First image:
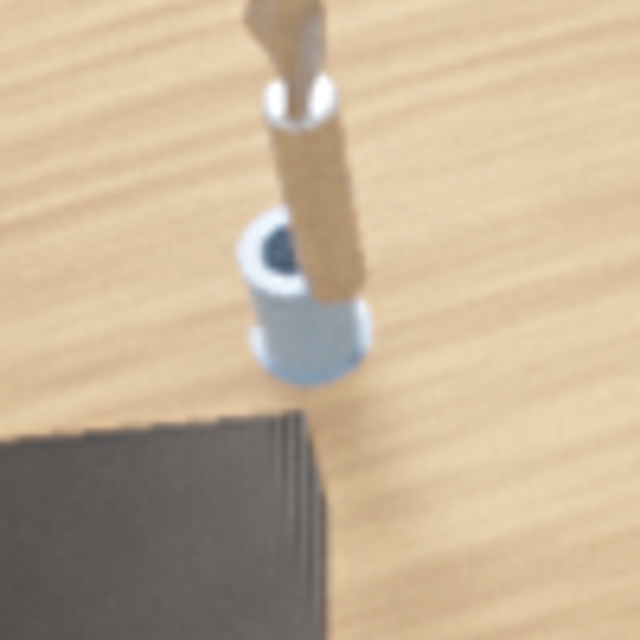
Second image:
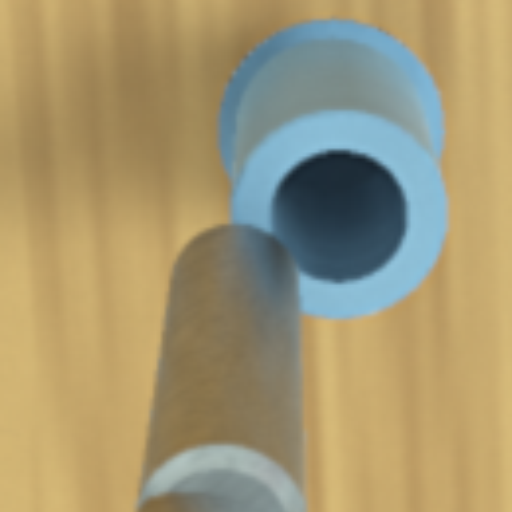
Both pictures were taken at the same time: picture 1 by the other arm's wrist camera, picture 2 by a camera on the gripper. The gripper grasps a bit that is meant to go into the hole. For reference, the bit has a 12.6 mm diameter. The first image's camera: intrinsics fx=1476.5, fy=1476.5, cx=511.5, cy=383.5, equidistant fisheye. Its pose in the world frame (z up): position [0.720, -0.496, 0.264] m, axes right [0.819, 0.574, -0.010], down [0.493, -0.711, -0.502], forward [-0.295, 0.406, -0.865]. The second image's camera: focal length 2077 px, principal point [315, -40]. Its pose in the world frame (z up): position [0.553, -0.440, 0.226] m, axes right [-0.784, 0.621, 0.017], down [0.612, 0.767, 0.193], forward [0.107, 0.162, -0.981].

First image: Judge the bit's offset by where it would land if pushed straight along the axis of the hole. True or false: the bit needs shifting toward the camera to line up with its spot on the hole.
False
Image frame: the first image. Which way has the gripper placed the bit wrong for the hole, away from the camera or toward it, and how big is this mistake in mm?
Toward the camera, 9.9 mm.
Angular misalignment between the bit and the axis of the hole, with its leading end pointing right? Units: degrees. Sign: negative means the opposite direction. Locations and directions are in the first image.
0
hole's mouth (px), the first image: [292, 248]
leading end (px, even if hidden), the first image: [334, 280]
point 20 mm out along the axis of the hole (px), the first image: [278, 186]
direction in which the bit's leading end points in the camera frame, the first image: [0.01, 0.50, 0.86]
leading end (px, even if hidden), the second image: [235, 281]
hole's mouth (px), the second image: [338, 216]
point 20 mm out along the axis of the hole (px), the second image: [345, 287]
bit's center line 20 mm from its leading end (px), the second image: [230, 358]
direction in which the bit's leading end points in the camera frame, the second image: [-0.02, -0.19, 0.98]
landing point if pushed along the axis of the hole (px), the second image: [235, 278]
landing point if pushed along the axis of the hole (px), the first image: [335, 282]
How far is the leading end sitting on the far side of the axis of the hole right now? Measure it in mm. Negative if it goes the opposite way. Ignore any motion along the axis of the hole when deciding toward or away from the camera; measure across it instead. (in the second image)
6.2
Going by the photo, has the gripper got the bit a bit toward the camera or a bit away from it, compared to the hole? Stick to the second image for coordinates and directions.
A bit away from the camera, 6.2 mm.
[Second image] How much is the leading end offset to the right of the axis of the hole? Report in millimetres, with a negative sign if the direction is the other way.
-10.2
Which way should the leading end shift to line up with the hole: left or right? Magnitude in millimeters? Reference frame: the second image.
10.2 mm right
